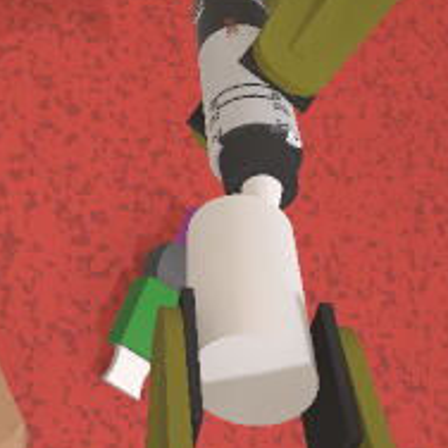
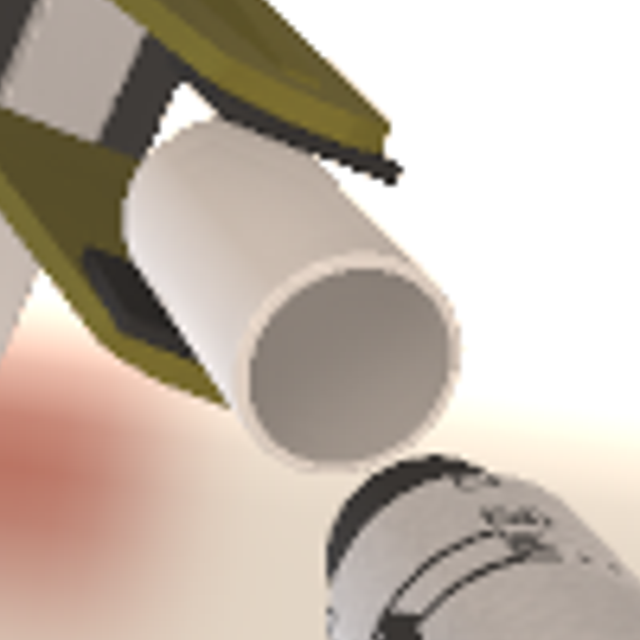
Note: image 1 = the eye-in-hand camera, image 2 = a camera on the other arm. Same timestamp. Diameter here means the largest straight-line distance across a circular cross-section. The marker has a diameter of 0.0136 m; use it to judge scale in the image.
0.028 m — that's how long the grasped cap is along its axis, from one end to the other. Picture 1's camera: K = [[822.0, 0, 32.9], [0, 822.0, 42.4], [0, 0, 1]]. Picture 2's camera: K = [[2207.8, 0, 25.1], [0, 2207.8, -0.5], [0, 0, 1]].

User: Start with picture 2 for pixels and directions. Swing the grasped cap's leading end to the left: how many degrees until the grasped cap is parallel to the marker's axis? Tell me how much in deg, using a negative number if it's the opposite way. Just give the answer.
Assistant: 5
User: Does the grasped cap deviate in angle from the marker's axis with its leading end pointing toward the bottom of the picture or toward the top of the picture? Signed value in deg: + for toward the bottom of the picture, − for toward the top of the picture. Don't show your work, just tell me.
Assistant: 7
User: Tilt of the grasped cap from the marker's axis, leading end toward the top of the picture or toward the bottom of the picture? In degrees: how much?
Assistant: 7 deg down
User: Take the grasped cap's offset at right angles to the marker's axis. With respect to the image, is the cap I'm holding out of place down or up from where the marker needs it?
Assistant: up
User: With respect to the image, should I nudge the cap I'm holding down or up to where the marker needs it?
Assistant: down
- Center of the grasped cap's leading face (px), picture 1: [239, 235]
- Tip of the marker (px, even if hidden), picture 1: [265, 211]
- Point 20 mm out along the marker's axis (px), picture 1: [282, 310]
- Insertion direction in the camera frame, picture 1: [0.10, -0.56, 0.82]
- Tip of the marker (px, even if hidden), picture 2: [401, 519]
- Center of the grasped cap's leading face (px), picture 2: [350, 367]
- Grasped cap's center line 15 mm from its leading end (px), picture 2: [277, 277]
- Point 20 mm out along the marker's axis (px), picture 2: [318, 407]
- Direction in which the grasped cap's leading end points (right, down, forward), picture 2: [0.21, 0.28, -0.94]
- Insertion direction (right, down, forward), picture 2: [0.13, 0.17, -0.98]
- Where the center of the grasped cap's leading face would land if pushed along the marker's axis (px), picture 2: [391, 417]
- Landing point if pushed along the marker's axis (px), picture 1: [233, 192]
